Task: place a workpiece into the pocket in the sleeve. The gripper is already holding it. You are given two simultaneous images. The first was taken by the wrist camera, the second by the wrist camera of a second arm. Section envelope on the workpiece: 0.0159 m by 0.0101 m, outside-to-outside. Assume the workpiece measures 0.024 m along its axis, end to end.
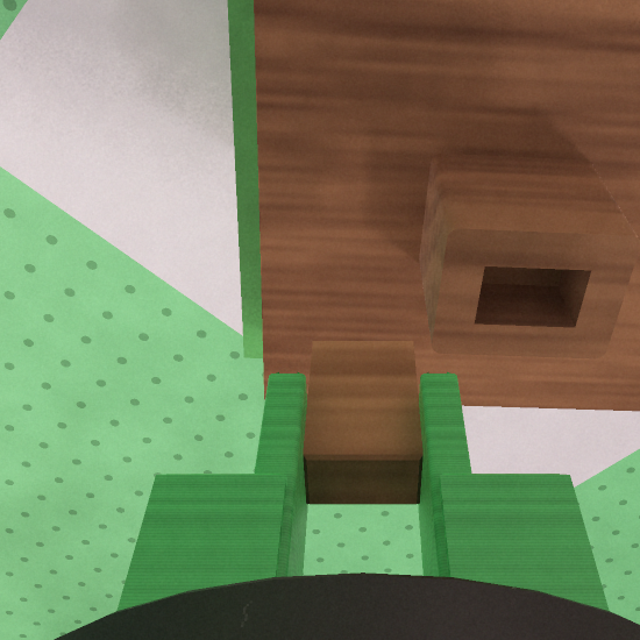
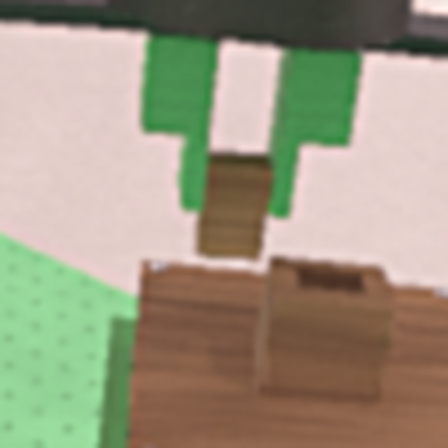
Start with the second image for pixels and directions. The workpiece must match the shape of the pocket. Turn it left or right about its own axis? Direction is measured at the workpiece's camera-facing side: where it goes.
left

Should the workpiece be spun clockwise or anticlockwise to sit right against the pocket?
clockwise

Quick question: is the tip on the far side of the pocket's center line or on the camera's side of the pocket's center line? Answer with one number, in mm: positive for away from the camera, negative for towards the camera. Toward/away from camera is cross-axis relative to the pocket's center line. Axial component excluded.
-11.5

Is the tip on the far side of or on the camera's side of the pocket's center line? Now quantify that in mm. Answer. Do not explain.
11.5 mm to the camera's side

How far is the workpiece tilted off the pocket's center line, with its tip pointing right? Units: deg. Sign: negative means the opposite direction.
1

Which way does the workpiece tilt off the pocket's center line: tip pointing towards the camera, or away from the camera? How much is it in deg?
1° away

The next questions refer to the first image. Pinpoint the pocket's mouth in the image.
(531, 297)

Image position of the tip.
(363, 363)

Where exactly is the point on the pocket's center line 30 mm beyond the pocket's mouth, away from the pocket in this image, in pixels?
(576, 426)

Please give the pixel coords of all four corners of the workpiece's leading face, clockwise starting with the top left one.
(316, 341), (410, 341), (407, 383), (318, 383)

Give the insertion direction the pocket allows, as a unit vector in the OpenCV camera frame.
[-0.02, -0.58, 0.81]

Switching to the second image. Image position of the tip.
(227, 251)

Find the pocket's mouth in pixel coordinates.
(331, 281)

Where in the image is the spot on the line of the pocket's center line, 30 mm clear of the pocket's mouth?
(349, 171)

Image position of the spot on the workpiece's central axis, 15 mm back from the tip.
(233, 195)

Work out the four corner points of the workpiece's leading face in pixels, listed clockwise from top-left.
(195, 242), (255, 245), (259, 261), (198, 258)

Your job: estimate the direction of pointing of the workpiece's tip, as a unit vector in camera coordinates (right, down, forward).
[-0.16, 0.89, 0.42]

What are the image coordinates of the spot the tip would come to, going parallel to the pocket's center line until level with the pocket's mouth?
(223, 284)

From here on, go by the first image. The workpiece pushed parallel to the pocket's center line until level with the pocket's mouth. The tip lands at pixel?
(362, 329)
